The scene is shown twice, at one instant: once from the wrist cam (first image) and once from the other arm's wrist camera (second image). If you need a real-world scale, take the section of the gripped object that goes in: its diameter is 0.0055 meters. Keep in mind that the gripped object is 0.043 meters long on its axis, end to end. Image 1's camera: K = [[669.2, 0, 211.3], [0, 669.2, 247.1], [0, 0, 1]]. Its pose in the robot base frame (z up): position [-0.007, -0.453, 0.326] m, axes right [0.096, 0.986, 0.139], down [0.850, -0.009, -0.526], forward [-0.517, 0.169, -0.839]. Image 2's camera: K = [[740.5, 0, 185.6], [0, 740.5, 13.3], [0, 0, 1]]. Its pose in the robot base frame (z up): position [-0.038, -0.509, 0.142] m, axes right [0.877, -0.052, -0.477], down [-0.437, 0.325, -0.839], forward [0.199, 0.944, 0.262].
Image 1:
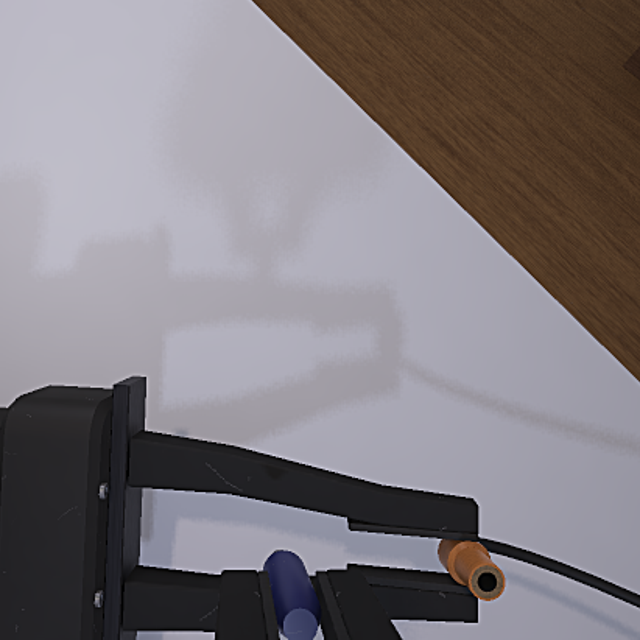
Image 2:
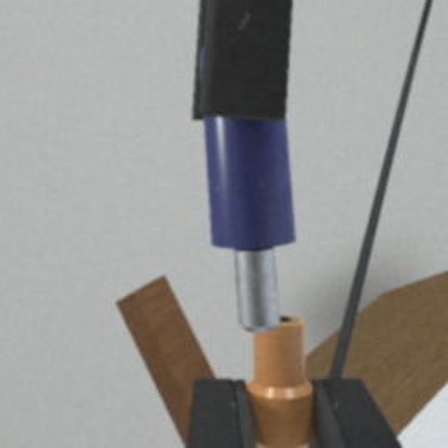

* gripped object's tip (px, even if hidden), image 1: (279, 558)
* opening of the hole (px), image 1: (487, 581)
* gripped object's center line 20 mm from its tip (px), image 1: (288, 586)
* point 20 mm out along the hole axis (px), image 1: (518, 614)
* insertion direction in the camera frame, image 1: [0.00, 0.06, 1.00]
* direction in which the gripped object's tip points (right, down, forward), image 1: [0.00, 0.12, 0.99]
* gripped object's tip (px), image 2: (259, 328)
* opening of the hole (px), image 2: (278, 319)
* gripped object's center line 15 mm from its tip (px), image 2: (251, 211)
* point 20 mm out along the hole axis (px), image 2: (276, 222)
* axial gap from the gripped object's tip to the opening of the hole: 13 mm
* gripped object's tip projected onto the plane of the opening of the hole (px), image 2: (261, 437)
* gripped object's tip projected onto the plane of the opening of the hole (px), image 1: (275, 540)
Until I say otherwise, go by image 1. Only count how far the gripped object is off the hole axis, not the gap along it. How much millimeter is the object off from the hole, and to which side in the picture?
63 mm to the left
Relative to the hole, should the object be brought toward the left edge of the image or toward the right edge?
It should be brought toward the right edge.
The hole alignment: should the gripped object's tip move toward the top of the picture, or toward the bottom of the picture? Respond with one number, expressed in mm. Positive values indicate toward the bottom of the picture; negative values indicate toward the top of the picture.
12
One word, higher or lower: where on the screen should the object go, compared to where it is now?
lower
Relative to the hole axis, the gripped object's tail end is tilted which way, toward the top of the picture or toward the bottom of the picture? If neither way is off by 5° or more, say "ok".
ok
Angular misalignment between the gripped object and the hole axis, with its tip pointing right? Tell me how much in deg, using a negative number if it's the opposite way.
0
